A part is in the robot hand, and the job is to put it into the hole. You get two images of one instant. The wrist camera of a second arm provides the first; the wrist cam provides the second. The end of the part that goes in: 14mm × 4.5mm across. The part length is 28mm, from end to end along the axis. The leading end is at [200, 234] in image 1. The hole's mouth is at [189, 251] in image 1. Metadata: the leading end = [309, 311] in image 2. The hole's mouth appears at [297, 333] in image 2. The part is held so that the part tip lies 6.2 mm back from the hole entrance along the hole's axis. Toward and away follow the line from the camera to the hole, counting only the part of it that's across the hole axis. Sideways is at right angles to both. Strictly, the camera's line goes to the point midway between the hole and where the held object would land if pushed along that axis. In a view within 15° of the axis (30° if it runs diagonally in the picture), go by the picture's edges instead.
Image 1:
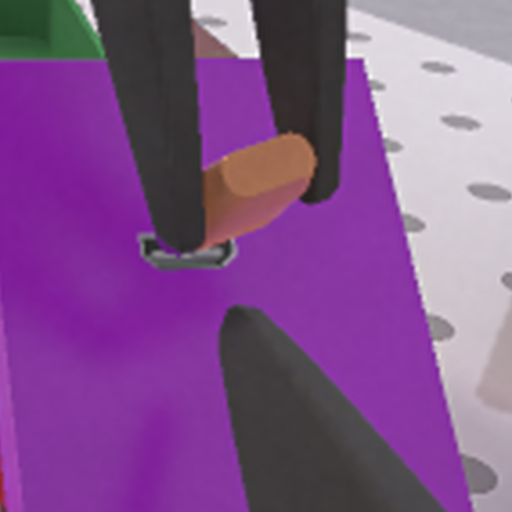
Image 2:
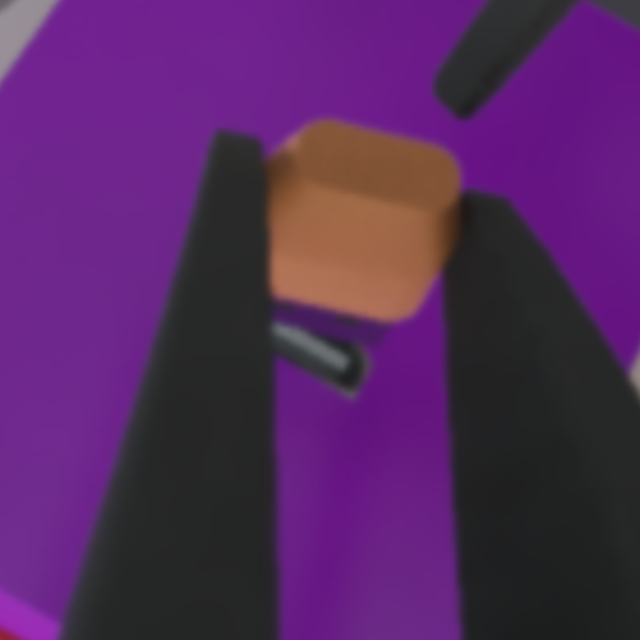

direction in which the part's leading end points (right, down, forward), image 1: [-0.22, 0.32, 0.92]
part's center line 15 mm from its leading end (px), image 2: [343, 238]
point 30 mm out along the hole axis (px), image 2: [362, 213]
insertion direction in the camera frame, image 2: [-0.22, 0.41, 0.88]
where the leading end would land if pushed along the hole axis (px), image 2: [297, 333]
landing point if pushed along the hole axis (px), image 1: [189, 251]

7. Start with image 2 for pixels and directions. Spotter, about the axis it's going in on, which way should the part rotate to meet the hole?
Clockwise
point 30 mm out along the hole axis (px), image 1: [250, 163]
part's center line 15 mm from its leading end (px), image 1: [234, 200]

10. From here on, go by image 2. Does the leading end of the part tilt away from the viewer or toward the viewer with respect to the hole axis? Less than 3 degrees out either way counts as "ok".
toward

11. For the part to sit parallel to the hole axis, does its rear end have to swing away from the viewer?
no
